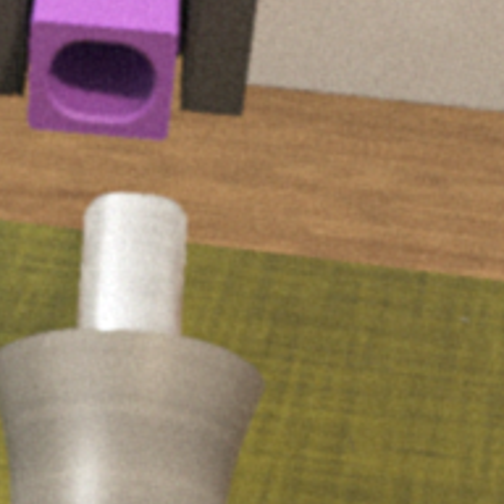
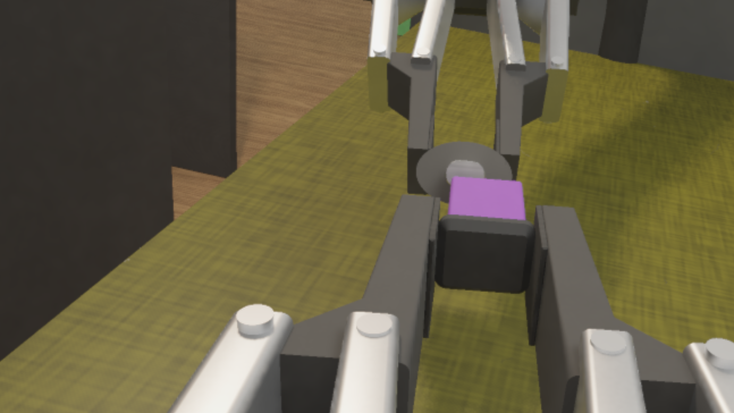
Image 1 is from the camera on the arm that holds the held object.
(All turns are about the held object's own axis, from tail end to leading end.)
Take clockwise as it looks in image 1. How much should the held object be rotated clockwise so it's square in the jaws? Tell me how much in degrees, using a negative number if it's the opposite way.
1
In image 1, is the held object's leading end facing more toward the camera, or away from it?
away
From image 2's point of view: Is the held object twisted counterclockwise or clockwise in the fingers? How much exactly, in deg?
1° clockwise
